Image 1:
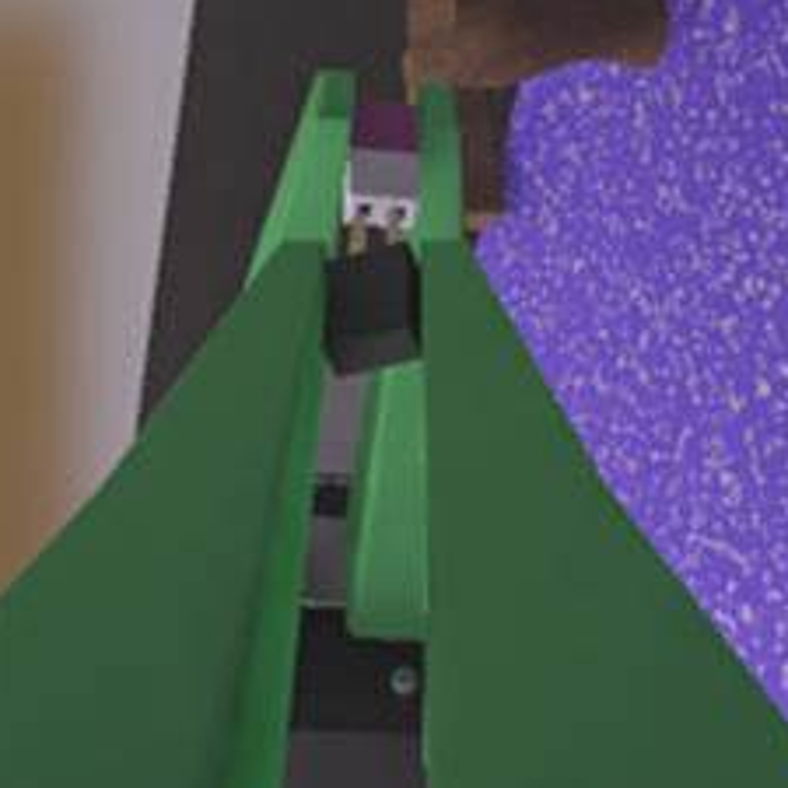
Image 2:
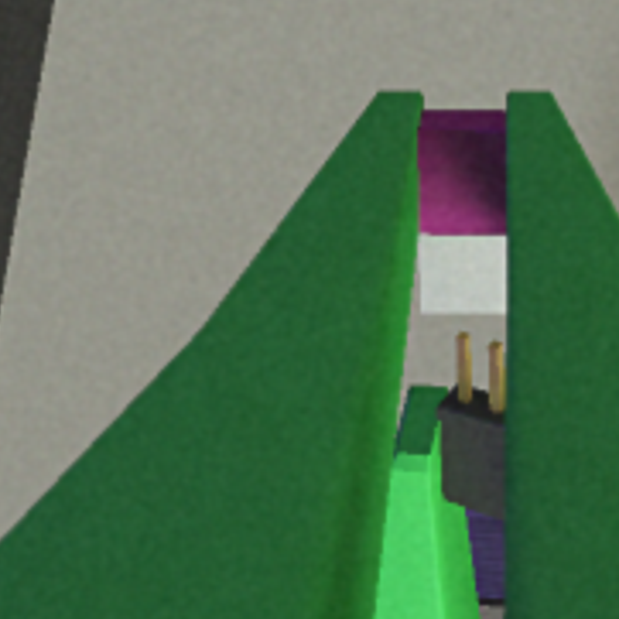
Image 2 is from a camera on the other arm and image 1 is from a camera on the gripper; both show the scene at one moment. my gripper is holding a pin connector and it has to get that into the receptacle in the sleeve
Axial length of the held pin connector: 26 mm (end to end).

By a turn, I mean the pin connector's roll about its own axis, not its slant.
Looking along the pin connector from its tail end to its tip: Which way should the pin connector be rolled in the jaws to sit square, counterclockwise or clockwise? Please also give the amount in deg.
clockwise, 17.5 deg
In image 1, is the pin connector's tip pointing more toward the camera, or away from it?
away
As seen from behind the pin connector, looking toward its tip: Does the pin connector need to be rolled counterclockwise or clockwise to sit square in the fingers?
clockwise
